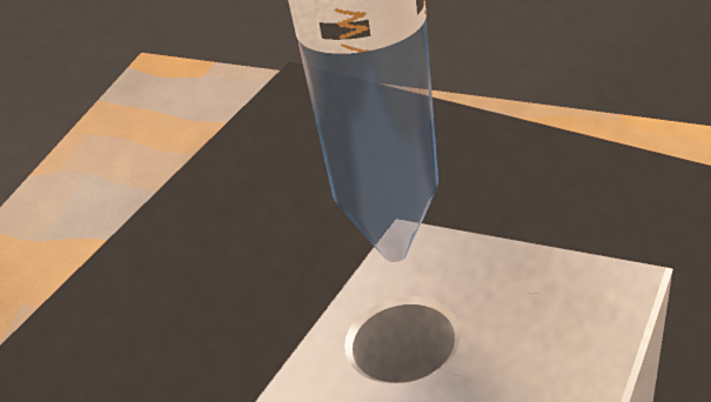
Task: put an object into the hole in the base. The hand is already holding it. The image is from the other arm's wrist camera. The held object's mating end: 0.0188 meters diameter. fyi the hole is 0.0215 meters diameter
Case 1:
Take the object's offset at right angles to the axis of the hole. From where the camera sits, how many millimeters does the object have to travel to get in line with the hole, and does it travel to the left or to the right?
2.6 mm, to the left
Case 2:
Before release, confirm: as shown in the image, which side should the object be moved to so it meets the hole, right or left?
Left
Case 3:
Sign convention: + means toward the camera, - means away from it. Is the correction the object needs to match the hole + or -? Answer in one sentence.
The correction is +.
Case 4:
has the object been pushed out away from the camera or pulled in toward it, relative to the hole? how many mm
pushed out away from the camera, 6.1 mm
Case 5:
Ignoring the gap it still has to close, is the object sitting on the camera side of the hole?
No
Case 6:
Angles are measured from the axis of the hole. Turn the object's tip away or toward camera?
toward
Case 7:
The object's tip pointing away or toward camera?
away
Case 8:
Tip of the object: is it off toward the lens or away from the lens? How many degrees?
Away from the lens, 4°
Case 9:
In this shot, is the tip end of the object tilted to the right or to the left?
It's tilted to the left.
